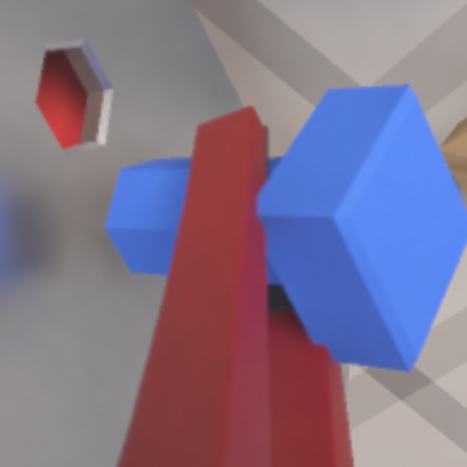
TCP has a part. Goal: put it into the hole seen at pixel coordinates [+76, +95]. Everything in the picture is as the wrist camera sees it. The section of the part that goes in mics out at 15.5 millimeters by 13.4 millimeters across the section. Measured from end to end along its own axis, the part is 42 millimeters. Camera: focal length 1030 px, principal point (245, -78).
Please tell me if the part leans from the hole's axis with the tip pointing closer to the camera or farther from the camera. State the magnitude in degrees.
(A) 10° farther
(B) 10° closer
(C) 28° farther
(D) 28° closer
A
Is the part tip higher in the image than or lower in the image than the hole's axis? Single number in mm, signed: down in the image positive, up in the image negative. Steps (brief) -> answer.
Tip at (143, 213), hole at (76, 95)
Gap along the axis ≈ 9.6 mm
Pushed straight in, it lands at (86, 222)
Its miss has a component of 126.7 px down in the image
Scale that way ≈ 7.2 px/mm
Offset = 126.7 / 7.2 = 17.6 mm
=> 17.6
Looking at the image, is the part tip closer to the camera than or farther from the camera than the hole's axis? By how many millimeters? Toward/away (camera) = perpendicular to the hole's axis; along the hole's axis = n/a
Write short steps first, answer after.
Tip at (143, 213), hole at (76, 95)
Gap along the axis ≈ 9.6 mm
Pushed straight in, it lands at (86, 222)
Its miss has a component of 7.6 px closer to the camera
Scale that way ≈ 4.39 px/mm
Offset = 7.6 / 4.39 = 1.7 mm
=> Closer, 1.7 mm
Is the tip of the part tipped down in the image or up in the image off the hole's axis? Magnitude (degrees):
Up, 6°
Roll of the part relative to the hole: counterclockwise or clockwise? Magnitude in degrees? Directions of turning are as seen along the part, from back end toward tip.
Counterclockwise, 1°
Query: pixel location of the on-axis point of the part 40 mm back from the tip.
(403, 222)
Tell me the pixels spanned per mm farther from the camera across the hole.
4.3
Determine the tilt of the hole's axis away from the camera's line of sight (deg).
53°
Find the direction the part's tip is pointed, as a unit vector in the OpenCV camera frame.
[-0.79, 0.15, 0.60]
